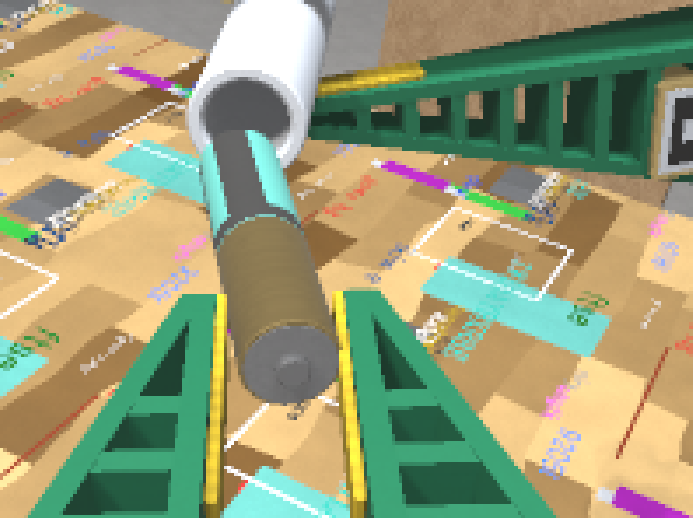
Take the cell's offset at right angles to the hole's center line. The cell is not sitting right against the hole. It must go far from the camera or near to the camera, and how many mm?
Near to the camera, by 1 mm.
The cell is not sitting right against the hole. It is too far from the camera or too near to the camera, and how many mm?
Too far from the camera, by 1 mm.
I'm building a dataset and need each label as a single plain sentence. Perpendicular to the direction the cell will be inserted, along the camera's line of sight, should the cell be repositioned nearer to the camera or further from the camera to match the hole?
It should be repositioned nearer to the camera.
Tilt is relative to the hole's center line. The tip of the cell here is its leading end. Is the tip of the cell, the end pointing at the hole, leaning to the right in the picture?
No
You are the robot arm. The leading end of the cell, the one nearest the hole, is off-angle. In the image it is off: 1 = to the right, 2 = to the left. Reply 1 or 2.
2
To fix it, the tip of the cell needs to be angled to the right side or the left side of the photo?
It needs to be angled to the right side.
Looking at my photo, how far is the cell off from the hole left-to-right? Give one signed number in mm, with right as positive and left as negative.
+1 mm
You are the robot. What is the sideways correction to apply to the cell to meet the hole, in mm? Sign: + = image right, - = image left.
-1 mm
